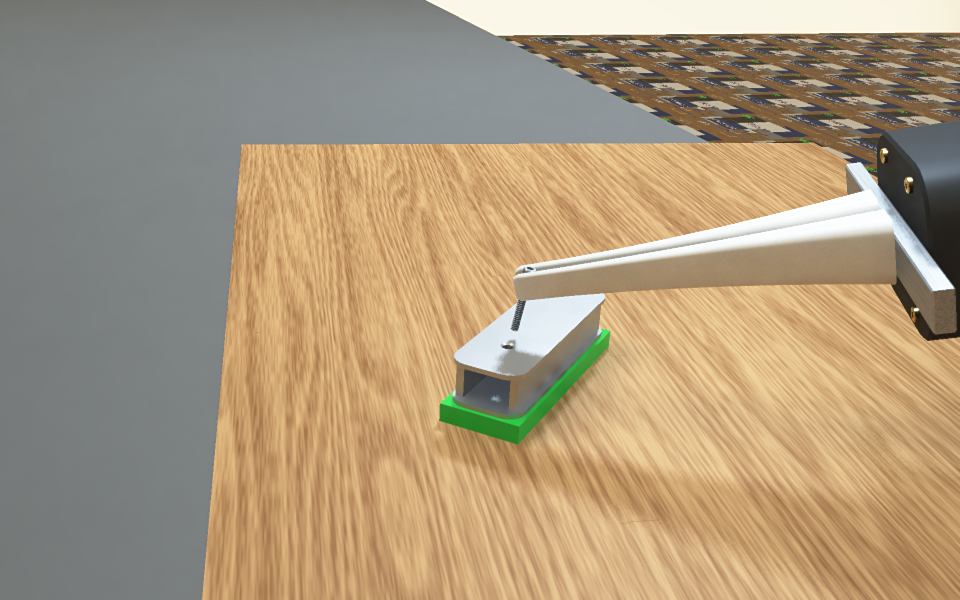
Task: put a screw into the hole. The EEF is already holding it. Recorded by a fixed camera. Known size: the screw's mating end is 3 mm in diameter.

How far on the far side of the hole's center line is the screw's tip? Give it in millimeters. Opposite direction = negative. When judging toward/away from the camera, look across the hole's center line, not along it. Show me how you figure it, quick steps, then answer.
Lower end at (514, 329), hole at (507, 345)
Gap along the axis ≈ 3.3 mm
Pushed straight in, it lands at (513, 337)
Its miss has a component of 8.3 px further from the camera
Scale that way ≈ 1.24 px/mm
Offset = 8.3 / 1.24 = 6.7 mm
Final answer: 6.7
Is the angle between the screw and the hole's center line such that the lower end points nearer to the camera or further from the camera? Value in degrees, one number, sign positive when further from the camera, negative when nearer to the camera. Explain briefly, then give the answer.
If it were straight, the screw would be seen about 65° from end-on
It's seen about 65° from end-on
Its back end leans 65 - 65 = 0°
Final answer: 0
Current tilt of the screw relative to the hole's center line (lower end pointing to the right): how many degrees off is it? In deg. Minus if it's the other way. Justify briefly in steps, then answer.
Lower end at (514, 329)
20 mm back along its center line: (527, 278)
If it were straight, that would be at (517, 277)
The difference has a component of 9.8 px to the right
At about 2.9 px/mm, that's 9.8 / 2.9 = 3.4 mm
Its back end leans asin(3.4 / 20) = 10° that way, so its lower end points to the left
Final answer: -10
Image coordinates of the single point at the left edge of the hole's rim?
(502, 345)
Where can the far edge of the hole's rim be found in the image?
(508, 343)
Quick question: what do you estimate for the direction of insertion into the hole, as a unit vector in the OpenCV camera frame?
[-0.05, 0.92, 0.40]
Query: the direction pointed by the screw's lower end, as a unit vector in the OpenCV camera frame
[-0.21, 0.89, 0.41]
